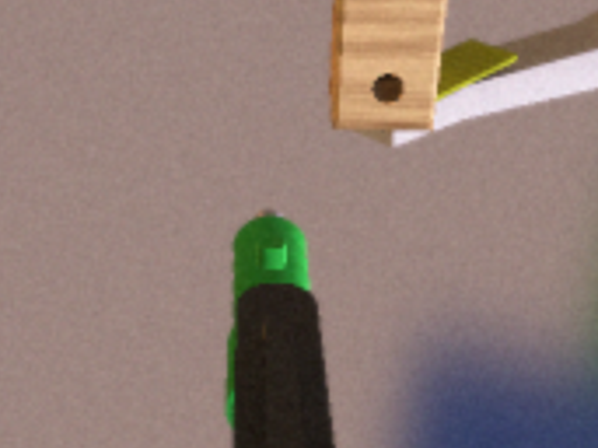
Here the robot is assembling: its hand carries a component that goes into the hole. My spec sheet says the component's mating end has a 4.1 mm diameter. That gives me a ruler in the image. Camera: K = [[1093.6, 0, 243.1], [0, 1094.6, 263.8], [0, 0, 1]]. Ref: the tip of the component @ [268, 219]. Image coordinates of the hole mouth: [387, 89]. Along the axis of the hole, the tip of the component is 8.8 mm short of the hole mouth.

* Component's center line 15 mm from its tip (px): [270, 274]
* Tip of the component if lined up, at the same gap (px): [391, 115]
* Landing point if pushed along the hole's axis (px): [269, 190]
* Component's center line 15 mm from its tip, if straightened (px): [266, 276]
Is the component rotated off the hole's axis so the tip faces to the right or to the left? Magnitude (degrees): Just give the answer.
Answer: Left, 2°
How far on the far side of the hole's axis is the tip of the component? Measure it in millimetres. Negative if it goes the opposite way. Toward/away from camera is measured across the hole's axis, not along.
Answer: 16
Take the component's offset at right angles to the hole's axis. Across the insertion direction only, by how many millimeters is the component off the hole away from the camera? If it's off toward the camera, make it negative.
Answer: +16 mm
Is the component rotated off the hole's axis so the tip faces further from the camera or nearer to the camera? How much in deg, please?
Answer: Further, 1°
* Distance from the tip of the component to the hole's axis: 25 mm
